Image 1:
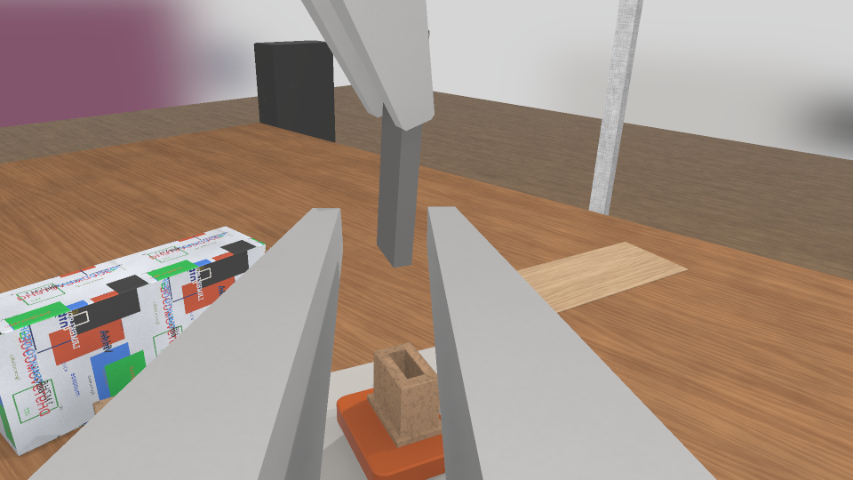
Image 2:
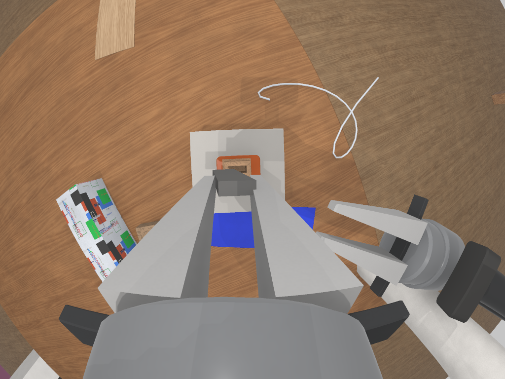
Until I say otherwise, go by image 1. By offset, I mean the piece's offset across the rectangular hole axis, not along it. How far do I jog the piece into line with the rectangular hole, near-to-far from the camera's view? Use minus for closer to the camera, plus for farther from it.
-11.0 mm

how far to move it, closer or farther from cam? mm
closer, 11.0 mm

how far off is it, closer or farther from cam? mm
farther, 11.0 mm

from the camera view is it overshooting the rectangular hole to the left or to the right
to the left

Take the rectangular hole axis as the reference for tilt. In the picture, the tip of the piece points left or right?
left

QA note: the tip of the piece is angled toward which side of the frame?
Left

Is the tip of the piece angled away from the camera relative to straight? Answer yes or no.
yes

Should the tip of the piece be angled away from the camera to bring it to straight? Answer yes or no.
no

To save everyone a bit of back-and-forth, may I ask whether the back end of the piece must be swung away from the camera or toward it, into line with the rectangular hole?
Away
